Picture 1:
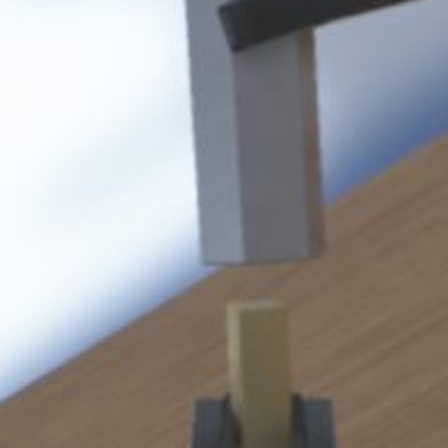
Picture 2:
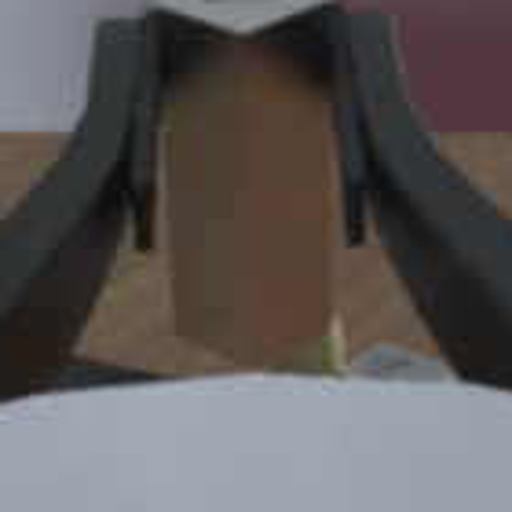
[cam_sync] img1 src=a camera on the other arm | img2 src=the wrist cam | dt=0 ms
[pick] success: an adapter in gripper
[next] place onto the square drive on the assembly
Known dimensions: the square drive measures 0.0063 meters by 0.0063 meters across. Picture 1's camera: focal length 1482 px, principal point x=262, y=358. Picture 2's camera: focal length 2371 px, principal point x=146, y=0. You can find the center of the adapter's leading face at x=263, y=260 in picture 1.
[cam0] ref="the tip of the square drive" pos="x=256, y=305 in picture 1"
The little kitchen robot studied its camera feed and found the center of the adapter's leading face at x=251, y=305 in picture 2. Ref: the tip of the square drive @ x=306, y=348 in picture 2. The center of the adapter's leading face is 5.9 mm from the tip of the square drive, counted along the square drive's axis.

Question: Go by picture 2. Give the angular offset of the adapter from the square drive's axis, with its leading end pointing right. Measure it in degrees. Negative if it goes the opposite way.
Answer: -4
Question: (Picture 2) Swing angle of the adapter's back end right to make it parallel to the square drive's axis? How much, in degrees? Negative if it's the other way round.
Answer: -4
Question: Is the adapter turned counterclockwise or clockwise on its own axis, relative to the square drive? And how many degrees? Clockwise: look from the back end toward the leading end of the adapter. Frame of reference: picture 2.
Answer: 0 deg
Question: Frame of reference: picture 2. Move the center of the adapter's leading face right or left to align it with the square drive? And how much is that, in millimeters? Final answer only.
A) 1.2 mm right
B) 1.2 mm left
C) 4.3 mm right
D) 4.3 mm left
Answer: C
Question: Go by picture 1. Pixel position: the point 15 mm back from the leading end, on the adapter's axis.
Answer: x=256, y=131
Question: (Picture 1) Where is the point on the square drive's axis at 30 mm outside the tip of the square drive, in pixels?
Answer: x=245, y=52
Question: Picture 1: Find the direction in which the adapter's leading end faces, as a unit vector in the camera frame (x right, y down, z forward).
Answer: [0.06, 0.99, 0.12]
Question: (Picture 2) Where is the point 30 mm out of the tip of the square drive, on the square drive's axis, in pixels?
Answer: x=280, y=85
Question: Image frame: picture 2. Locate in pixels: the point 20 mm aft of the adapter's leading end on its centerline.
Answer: x=246, y=129
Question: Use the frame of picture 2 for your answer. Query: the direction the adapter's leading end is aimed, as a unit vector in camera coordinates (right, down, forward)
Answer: [0.05, 0.78, 0.62]
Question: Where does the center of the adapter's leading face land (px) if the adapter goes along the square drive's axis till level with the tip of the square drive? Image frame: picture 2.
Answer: x=257, y=353
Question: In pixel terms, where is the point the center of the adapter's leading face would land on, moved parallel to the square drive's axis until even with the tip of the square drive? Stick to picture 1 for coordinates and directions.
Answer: x=266, y=309
